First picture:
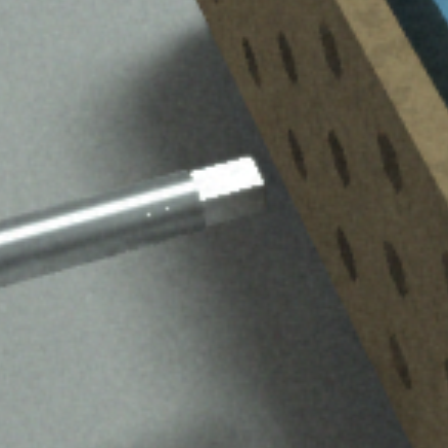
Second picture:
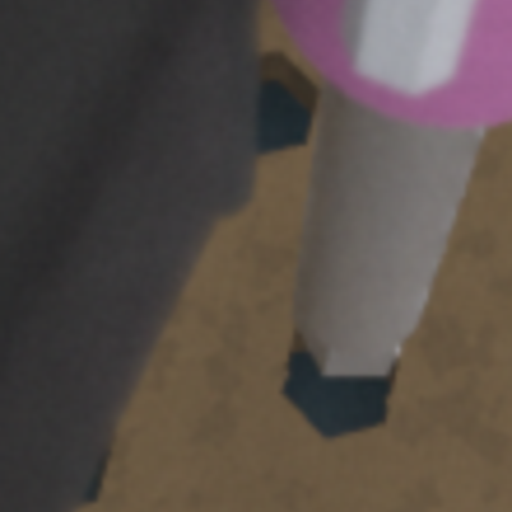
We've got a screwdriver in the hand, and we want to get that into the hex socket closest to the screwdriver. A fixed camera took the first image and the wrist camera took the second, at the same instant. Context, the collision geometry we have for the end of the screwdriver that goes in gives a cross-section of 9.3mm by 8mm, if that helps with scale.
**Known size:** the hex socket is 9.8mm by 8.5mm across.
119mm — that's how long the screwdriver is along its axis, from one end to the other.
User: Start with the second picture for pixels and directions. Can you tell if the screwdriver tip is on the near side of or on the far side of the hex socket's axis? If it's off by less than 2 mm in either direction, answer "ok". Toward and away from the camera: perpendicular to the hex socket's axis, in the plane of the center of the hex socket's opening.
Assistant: ok
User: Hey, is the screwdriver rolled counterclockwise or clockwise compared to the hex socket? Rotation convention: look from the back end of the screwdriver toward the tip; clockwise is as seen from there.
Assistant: Clockwise
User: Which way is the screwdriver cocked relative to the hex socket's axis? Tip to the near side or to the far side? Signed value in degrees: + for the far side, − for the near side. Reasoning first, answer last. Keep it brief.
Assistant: If it were straight, the screwdriver would be seen about 19° from end-on
It's seen about 12° from end-on
Its back end leans 19 - 12 = 7° to the near side, so its tip points to the far side
So: 7
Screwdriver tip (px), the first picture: x=257, y=183
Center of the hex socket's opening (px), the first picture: x=338, y=157
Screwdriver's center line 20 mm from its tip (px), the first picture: x=128, y=218
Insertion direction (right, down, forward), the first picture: [0.93, -0.30, 0.22]
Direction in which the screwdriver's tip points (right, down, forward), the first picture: [0.90, -0.27, 0.35]
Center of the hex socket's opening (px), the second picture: x=339, y=375
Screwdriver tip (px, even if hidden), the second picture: x=352, y=317
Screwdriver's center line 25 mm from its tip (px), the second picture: x=372, y=233
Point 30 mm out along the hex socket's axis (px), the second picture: x=371, y=227
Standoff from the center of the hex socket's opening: 12.9 mm
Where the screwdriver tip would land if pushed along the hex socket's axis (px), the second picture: x=340, y=375
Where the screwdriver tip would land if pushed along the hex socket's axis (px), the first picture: x=338, y=157
